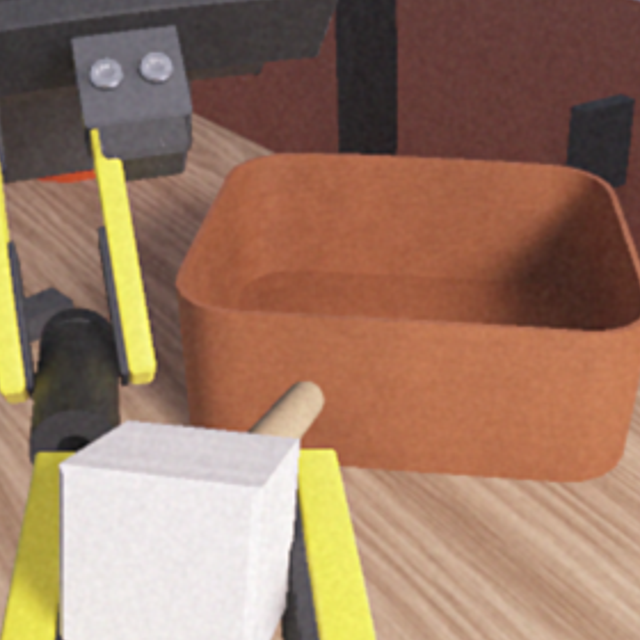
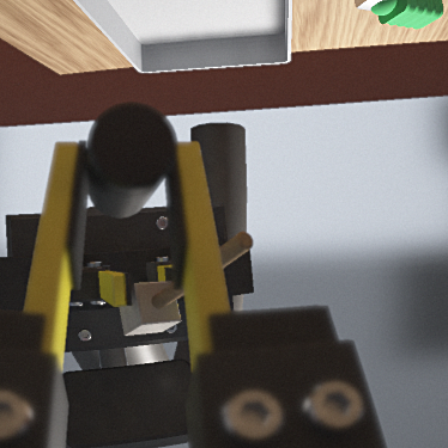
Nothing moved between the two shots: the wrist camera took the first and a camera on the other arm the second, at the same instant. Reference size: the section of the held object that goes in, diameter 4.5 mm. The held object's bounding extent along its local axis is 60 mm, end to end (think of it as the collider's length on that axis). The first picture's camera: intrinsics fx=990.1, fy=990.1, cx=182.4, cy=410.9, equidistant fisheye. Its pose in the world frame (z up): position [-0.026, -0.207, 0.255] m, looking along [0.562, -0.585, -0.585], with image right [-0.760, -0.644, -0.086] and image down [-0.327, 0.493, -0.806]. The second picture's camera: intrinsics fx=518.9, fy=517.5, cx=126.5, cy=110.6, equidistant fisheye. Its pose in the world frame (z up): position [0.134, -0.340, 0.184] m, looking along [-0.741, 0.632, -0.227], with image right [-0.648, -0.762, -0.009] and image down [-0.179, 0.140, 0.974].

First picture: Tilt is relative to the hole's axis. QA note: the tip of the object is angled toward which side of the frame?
Right
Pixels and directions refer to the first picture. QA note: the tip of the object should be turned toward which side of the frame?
Left
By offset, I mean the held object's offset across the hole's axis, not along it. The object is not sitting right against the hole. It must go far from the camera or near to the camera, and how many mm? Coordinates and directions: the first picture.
Far from the camera, by 9 mm.
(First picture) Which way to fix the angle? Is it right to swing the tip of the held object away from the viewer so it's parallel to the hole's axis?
no
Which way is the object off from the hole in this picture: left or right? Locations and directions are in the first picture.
right
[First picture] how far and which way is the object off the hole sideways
30 mm right
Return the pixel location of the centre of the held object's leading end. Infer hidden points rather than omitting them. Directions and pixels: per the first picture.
(305, 399)
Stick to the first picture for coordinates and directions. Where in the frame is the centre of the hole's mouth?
(75, 451)
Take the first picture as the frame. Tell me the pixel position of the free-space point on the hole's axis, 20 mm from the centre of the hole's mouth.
(73, 542)
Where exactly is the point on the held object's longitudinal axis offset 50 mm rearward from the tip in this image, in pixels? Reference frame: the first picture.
(195, 528)
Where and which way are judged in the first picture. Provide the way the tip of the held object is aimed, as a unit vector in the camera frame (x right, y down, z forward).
[0.27, -0.20, 0.94]
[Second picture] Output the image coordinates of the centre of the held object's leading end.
(246, 239)
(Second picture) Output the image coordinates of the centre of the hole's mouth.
(118, 186)
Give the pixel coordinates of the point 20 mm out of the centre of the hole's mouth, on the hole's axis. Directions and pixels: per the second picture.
(113, 201)
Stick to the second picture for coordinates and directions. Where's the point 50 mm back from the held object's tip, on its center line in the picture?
(152, 305)
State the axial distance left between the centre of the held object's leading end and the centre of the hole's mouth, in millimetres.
11 mm
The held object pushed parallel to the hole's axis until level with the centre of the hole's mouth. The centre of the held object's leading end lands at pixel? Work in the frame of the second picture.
(262, 234)
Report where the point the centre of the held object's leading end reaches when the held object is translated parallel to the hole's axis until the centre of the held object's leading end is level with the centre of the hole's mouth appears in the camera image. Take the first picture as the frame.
(289, 358)
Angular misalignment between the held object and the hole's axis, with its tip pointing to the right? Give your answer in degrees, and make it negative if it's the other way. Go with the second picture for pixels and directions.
19
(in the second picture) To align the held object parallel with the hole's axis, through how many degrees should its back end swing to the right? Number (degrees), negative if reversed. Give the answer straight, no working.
19
